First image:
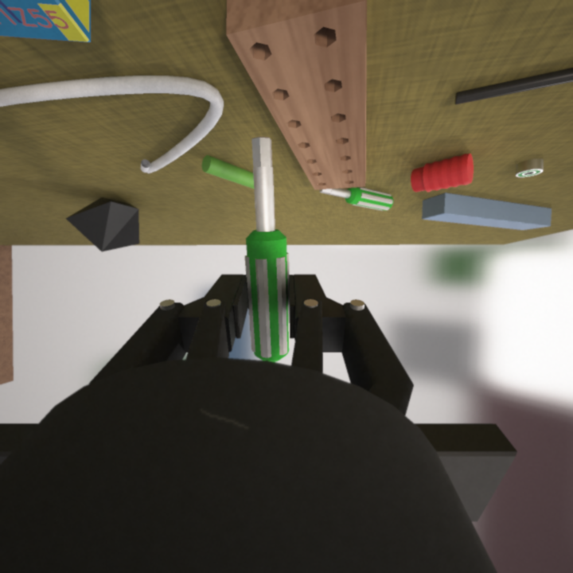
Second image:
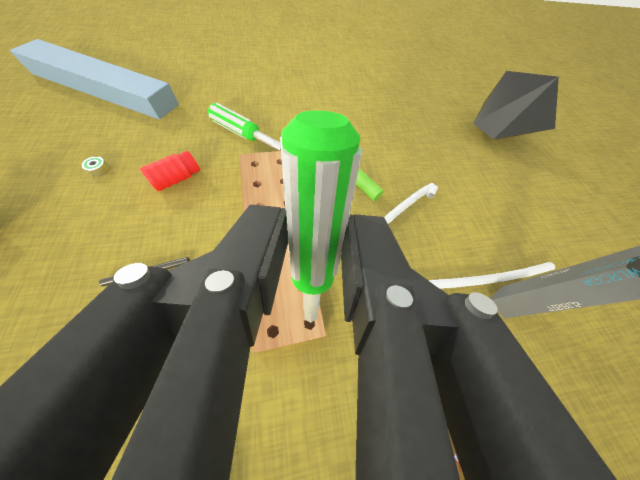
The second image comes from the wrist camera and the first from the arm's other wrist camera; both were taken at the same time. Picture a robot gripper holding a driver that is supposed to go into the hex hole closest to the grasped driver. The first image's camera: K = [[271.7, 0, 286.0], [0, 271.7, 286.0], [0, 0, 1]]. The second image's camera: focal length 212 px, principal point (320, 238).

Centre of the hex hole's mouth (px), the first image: (260, 51)
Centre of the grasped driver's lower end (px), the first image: (261, 138)
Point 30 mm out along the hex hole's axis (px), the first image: (258, 136)
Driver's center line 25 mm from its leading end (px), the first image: (264, 208)
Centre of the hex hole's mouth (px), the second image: (309, 323)
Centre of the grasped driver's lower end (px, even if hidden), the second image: (310, 315)
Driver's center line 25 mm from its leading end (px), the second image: (312, 290)
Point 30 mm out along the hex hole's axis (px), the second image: (312, 317)
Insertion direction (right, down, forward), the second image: [-0.09, 0.45, 0.89]
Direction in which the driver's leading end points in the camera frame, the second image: [-0.06, 0.69, 0.72]
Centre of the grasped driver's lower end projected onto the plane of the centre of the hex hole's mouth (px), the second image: (308, 321)
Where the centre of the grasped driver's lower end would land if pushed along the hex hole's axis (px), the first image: (263, 53)
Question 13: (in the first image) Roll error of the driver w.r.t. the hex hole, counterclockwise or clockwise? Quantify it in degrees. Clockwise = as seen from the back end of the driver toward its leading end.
10° clockwise
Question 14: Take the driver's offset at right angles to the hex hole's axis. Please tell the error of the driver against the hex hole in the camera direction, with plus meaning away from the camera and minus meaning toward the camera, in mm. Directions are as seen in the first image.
+1 mm
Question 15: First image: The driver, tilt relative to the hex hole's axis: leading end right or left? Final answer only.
Left
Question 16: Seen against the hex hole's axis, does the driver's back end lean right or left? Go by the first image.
Right
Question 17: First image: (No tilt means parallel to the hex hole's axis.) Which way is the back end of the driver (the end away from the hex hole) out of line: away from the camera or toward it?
Away from the camera
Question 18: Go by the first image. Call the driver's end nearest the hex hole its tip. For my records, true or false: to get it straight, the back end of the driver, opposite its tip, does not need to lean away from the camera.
True
